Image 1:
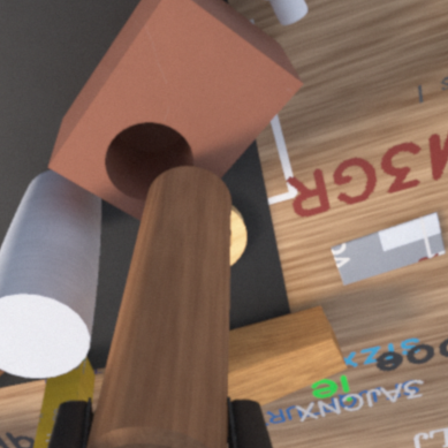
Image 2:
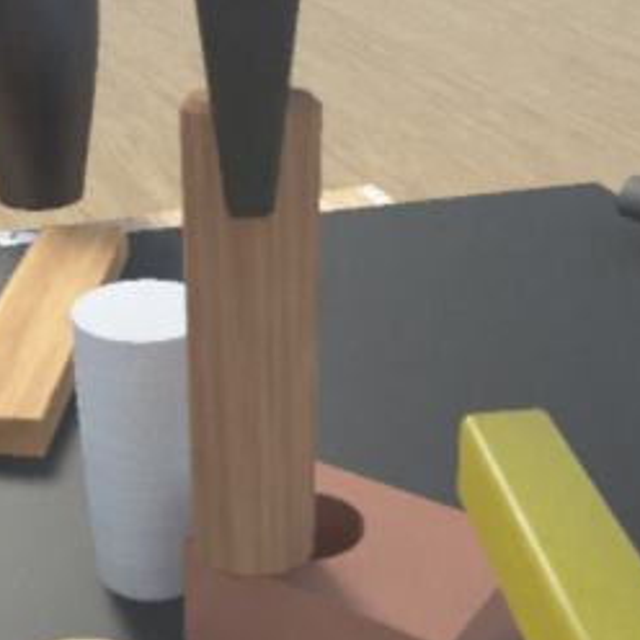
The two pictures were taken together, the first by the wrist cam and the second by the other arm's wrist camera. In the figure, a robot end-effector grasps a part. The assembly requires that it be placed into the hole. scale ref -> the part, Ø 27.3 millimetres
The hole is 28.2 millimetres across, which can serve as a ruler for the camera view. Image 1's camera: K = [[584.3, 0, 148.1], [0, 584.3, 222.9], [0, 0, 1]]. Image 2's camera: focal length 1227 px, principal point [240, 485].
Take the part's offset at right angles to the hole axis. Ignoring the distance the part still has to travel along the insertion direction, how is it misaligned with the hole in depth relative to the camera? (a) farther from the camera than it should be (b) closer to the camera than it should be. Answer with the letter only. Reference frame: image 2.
b
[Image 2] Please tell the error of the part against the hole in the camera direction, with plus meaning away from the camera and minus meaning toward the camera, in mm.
-14 mm
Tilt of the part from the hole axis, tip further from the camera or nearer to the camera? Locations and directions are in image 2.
nearer
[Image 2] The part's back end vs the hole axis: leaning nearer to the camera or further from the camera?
further
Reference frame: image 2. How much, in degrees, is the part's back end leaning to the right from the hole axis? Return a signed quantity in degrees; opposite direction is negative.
-1.0
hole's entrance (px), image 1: [149, 163]
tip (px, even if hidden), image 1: [189, 199]
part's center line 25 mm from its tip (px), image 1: [183, 245]
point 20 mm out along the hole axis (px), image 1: [148, 196]
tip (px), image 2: [253, 552]
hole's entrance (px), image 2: [305, 524]
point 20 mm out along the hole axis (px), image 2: [308, 451]
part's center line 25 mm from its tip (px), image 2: [252, 451]
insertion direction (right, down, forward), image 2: [0.00, 0.84, 0.54]
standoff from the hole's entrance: 2 mm
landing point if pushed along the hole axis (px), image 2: [252, 557]
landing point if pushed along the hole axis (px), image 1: [189, 197]
